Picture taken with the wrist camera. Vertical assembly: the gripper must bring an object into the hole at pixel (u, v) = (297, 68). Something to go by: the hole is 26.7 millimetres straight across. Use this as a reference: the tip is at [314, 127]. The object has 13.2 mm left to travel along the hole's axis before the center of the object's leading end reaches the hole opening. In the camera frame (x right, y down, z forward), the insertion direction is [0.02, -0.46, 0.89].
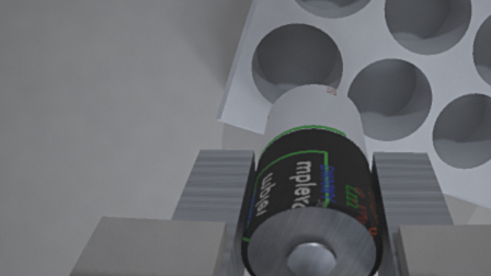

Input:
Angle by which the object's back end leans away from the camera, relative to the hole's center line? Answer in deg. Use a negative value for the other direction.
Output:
5
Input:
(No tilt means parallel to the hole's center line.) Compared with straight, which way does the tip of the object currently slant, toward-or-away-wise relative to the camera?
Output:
Toward the camera
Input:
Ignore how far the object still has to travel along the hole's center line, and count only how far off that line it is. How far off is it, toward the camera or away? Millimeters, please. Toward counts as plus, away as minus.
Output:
-13.5 mm
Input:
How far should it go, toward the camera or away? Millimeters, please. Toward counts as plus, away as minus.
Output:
+13.5 mm
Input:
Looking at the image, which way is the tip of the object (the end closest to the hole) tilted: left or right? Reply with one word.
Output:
right
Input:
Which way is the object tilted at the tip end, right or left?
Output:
Right
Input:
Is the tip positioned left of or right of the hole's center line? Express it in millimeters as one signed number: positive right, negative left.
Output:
3.6
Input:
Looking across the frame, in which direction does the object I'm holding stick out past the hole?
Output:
To the right.
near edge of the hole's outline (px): [293, 23]
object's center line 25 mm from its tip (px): [313, 179]
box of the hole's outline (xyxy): [251, 23, 343, 111]
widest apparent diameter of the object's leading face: 94 px
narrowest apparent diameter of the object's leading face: 83 px
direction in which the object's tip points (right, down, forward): [0.06, -0.54, 0.84]
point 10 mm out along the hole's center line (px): [297, 77]
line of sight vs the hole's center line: 15°
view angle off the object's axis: 28°
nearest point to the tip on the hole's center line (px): [297, 81]
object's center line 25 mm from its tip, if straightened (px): [318, 170]
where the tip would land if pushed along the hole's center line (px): [312, 110]
